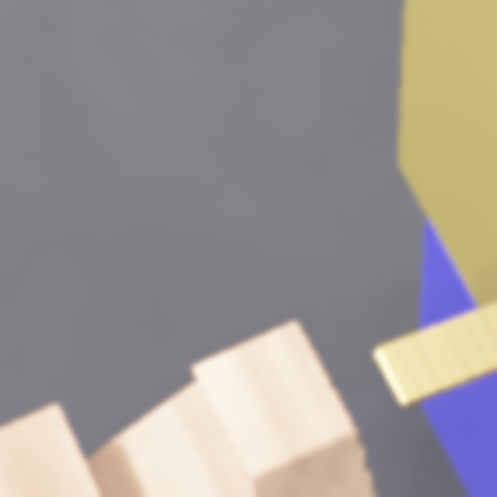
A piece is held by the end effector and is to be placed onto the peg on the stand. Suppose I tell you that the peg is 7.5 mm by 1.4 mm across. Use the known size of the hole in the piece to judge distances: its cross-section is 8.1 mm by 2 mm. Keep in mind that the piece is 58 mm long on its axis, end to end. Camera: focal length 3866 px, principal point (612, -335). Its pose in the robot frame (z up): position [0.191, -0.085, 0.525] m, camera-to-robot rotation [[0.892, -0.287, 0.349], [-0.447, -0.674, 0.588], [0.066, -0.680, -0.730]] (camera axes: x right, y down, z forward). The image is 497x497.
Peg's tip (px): (389, 379)
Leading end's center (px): (336, 410)
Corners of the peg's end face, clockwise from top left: (375, 349), (403, 402), (403, 409), (375, 356)
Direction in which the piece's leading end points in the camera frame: [0.90, -0.37, 0.24]
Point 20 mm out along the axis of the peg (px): (221, 444)
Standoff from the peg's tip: 6.7 mm
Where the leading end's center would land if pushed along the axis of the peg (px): (392, 388)
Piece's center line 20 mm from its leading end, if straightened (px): (167, 475)
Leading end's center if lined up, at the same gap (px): (333, 400)
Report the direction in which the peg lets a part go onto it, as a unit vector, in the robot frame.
[1.00, 0.00, 0.00]
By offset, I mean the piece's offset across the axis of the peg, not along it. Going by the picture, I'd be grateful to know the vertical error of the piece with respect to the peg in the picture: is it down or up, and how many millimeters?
Down, 1.1 mm
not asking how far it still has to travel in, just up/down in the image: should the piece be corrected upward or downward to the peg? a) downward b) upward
b
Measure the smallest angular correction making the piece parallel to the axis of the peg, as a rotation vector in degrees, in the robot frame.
[0, 8, 1]
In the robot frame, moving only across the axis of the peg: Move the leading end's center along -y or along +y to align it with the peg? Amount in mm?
+y, 0.9 mm
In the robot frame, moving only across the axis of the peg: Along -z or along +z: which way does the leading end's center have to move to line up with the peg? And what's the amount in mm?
+z, 0.6 mm
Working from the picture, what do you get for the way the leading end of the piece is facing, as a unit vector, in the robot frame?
[0.99, -0.01, 0.14]
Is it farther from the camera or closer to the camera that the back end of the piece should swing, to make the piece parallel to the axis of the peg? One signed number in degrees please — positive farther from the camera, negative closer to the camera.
-7
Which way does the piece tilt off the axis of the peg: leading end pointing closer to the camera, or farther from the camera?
Closer
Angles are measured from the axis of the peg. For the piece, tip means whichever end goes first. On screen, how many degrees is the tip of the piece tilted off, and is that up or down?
3°, up
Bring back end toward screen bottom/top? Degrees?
Toward screen top, 3°
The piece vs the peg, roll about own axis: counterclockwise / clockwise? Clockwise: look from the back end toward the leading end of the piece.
Counterclockwise
